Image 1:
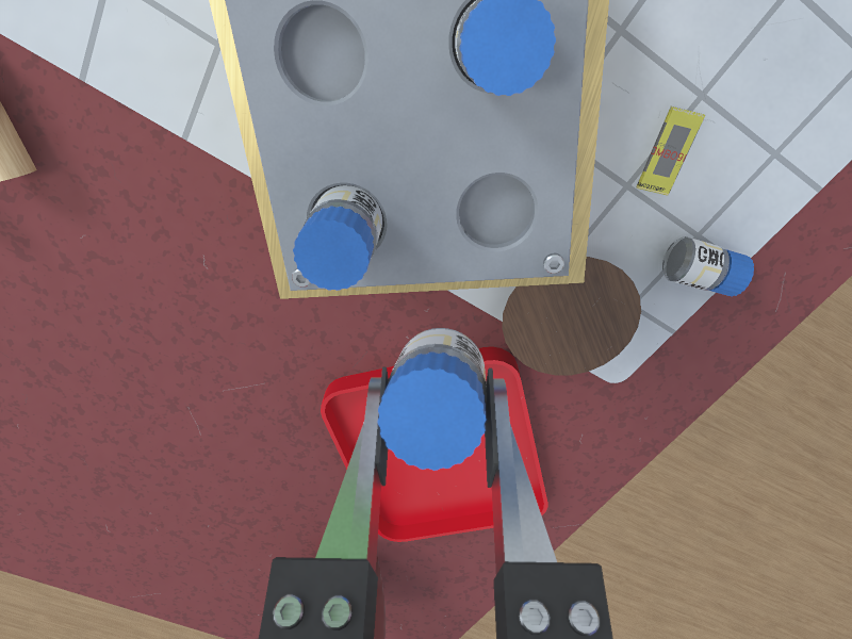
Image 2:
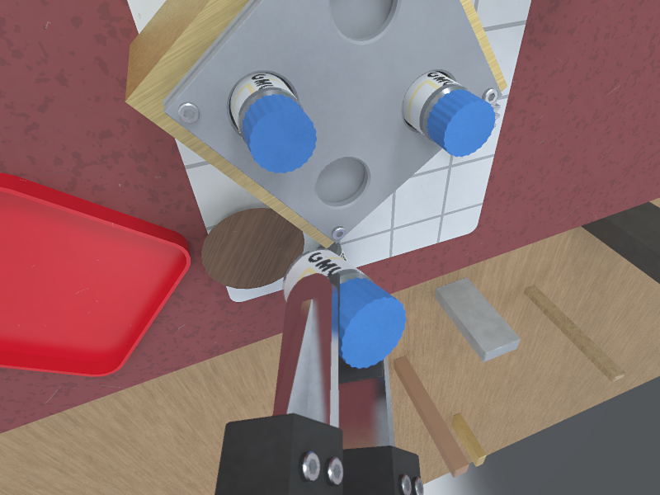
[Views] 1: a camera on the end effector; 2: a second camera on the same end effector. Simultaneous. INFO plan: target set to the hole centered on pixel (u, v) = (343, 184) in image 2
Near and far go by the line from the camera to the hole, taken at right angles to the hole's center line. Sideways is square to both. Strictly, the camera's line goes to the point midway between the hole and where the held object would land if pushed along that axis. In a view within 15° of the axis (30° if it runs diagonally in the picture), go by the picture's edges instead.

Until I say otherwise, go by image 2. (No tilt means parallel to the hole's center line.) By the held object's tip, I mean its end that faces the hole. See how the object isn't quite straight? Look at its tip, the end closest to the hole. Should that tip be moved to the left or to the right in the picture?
Right

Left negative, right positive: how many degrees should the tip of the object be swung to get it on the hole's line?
17°

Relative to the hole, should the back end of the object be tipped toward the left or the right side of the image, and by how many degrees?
Toward the left side, 17 degrees

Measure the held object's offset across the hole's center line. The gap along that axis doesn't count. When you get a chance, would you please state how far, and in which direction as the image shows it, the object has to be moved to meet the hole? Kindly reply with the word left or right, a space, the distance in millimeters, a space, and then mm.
right 28.5 mm

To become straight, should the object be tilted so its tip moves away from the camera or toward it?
It should be tilted so its tip moves toward the camera.

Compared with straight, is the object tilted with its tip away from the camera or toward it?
It's tilted with its tip away from the camera.
